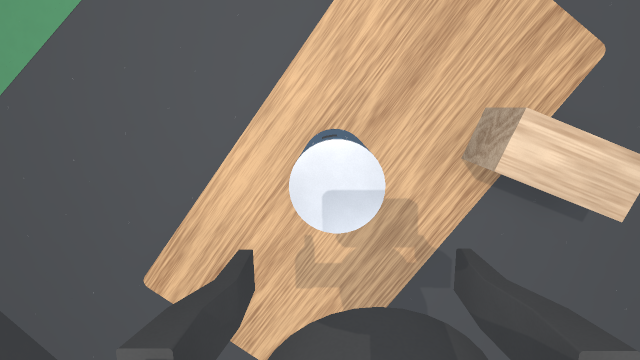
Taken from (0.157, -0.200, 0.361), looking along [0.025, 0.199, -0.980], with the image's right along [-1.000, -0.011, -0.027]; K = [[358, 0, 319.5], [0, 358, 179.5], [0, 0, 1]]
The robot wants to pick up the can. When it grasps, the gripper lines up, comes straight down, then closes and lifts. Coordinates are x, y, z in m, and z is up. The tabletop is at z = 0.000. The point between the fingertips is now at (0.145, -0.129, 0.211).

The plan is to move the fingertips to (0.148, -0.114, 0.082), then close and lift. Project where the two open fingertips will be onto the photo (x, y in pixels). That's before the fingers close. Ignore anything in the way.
(283, 216) and (394, 215)

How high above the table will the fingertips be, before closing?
0.082 m

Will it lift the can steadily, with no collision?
No.

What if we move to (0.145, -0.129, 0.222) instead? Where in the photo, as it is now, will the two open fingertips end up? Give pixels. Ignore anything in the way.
(248, 282) and (464, 281)

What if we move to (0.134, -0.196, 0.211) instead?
(276, 120) and (496, 117)

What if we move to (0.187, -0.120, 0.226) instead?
(149, 302) and (363, 303)
